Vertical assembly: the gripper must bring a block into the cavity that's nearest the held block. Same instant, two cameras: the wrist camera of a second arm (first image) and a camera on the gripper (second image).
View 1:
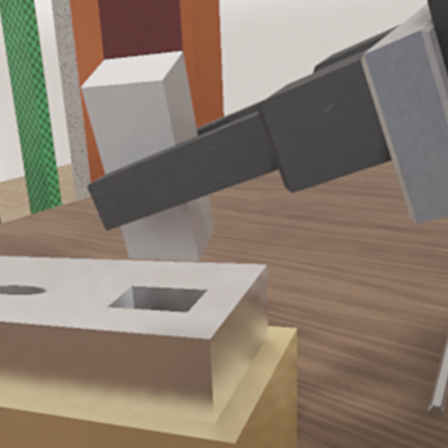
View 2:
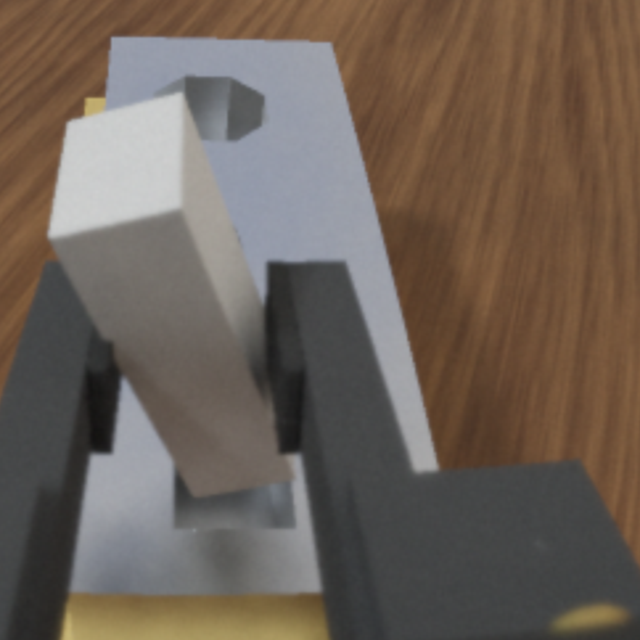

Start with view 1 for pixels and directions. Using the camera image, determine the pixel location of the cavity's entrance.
(157, 298)

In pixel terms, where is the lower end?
(171, 244)

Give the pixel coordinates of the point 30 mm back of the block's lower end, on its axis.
(142, 116)

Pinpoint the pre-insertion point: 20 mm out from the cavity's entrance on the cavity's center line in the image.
(150, 211)

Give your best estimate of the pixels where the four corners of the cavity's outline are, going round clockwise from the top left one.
(106, 307), (131, 285), (208, 289), (187, 312)

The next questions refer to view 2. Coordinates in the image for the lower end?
(242, 429)

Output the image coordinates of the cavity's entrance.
(231, 463)

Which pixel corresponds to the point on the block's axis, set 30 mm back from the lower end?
(153, 237)

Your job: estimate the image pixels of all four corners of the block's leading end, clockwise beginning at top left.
(194, 384), (286, 365), (296, 480), (194, 498)

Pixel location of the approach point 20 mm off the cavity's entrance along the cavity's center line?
(244, 357)

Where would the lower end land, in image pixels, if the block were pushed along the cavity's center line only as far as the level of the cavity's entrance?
(233, 492)

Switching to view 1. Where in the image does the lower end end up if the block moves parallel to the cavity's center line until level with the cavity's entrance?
(175, 299)

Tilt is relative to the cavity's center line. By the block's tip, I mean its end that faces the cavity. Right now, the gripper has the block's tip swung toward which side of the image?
Right

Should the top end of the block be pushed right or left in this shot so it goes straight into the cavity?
Right.

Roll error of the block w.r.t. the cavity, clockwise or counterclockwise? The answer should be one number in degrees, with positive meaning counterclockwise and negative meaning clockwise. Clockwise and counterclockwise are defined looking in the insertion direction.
-1

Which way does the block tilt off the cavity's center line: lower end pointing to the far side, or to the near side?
far side

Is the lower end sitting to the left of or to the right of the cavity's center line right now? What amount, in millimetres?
right, 4 mm

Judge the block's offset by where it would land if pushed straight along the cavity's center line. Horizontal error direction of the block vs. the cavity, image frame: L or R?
R

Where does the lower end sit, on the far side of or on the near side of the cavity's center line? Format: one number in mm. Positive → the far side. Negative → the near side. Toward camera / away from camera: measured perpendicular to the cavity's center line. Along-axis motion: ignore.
-2

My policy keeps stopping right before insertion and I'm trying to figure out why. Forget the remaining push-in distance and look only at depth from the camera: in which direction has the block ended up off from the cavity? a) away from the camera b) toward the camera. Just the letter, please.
b
